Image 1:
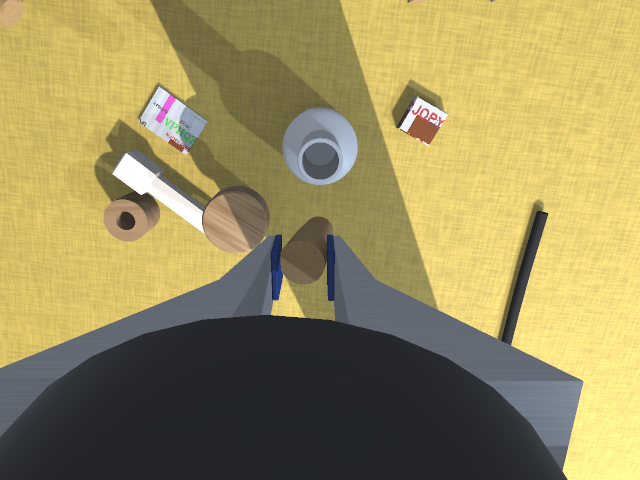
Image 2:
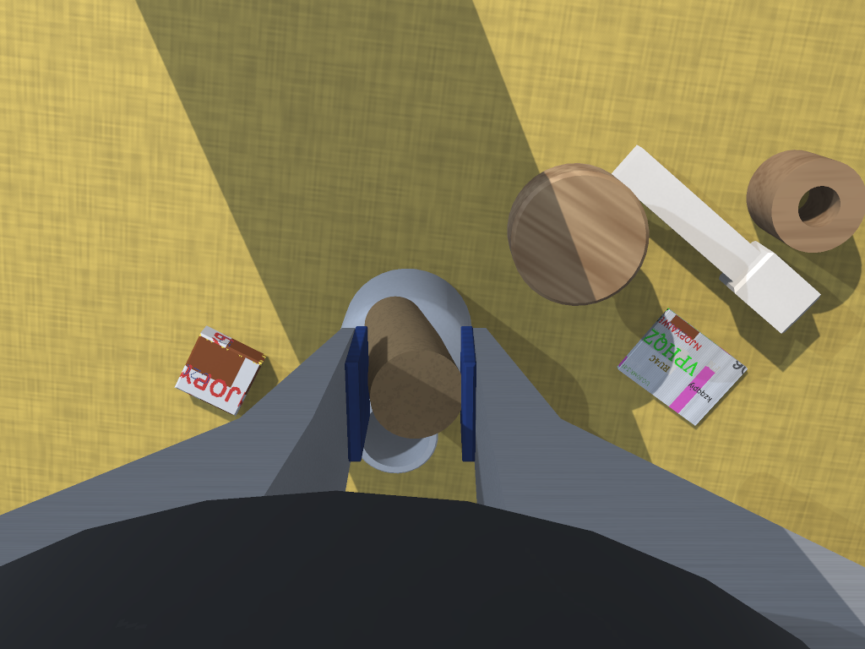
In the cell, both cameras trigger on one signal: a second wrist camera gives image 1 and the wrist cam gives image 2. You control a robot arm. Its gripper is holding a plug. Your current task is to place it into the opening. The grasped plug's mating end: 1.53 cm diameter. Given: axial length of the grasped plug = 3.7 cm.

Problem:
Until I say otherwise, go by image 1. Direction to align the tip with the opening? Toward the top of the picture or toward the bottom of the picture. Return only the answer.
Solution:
Up

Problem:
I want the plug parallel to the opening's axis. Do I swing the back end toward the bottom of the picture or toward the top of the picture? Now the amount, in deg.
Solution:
0 degrees

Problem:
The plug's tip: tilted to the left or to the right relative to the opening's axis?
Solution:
Right

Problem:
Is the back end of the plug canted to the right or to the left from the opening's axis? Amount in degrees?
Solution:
9 degrees left
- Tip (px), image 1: (318, 230)
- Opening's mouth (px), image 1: (320, 161)
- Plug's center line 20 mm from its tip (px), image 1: (310, 246)
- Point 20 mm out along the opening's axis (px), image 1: (320, 169)
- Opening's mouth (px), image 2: (395, 435)
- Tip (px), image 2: (394, 324)
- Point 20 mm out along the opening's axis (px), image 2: (390, 478)
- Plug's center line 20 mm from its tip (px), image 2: (405, 358)
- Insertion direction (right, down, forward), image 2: [0.01, -0.31, 0.95]
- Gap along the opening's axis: 6.3 mm
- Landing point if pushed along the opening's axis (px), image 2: (395, 315)
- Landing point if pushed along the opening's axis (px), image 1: (318, 226)
